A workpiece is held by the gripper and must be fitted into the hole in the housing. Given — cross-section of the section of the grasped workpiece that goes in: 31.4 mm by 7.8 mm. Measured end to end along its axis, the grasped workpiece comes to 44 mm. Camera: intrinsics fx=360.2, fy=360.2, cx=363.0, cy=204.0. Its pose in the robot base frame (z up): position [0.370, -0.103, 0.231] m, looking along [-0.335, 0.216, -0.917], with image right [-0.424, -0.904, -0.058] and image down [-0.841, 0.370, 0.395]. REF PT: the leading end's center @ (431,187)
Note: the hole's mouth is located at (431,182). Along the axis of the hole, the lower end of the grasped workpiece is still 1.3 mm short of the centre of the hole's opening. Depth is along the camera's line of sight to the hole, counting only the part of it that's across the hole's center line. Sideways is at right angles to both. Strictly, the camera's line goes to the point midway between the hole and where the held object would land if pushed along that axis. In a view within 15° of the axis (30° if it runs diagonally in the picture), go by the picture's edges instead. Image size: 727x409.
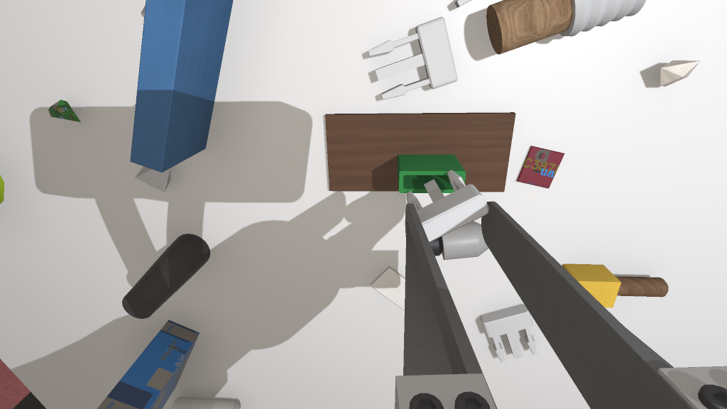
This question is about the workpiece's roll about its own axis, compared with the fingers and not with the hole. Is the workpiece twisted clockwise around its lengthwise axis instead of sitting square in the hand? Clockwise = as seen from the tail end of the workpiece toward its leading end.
No
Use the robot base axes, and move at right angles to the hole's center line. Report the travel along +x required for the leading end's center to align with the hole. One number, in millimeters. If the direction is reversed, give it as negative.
2
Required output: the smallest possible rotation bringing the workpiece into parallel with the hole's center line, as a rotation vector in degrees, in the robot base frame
[-4, 2, 0]
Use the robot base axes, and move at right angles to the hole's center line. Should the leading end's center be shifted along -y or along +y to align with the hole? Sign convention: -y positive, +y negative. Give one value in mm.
1
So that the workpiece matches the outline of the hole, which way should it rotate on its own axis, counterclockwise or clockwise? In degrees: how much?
28° clockwise
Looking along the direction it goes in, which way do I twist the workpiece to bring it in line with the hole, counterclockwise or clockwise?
Twist it 28° clockwise.
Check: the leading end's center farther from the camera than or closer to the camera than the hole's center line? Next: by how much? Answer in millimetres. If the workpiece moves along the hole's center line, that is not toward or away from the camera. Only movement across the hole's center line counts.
2 mm farther
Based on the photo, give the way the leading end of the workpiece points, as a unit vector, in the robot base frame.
[0.03, 0.07, -1.00]
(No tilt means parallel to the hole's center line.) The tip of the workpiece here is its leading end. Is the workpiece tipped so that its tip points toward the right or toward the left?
Its tip points toward the left.
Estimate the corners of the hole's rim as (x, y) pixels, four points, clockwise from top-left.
(403,175), (461,175), (460,189), (403,189)
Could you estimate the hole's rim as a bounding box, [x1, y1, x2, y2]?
[403, 175, 461, 189]
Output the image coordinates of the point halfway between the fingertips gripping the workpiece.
(446,215)
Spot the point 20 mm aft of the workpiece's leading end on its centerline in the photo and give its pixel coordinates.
(439,200)
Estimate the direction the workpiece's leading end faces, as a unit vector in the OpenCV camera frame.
[-0.02, -0.39, 0.92]
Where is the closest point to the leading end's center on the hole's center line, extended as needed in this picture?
(432,183)
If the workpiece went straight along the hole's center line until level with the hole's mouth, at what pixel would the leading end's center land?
(431,186)
